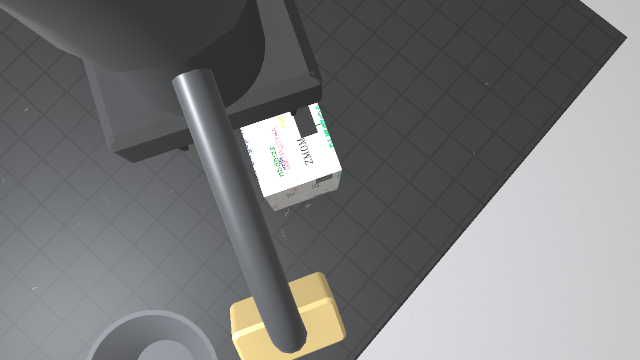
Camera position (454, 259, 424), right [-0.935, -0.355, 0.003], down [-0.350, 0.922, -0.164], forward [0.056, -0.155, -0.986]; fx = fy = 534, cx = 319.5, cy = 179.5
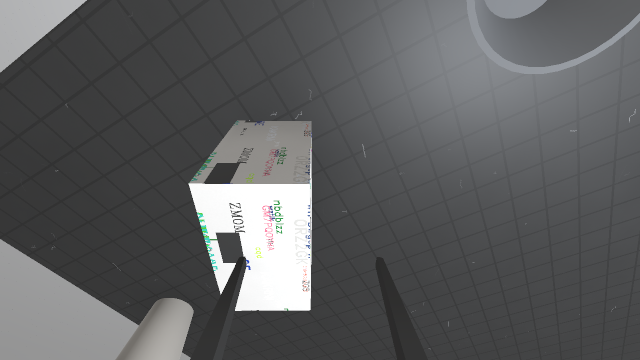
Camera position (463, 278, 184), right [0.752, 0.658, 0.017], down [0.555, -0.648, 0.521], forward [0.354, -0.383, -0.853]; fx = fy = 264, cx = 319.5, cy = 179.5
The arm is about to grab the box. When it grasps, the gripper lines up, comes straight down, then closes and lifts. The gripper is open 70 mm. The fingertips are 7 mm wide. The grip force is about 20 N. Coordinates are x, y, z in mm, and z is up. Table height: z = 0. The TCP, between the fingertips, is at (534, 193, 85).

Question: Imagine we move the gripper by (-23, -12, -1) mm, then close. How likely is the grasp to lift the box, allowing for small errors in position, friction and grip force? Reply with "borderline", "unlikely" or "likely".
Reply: borderline

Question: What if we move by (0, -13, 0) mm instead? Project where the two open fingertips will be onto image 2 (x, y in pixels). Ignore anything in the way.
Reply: (233, 272) and (359, 273)

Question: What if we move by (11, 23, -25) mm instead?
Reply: (291, 215) and (407, 216)
